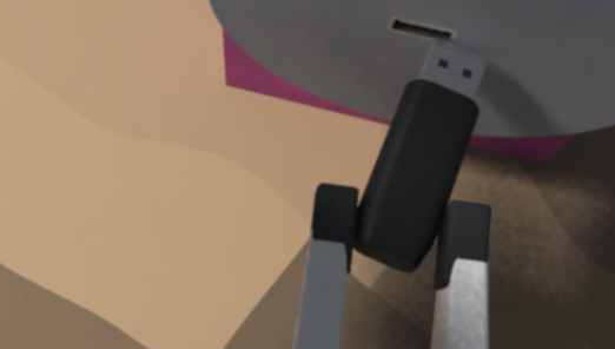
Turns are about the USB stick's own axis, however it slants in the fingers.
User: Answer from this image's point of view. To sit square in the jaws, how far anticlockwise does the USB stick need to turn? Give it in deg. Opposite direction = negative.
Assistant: 4
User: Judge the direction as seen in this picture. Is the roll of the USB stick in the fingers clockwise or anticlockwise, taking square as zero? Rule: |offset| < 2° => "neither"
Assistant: clockwise
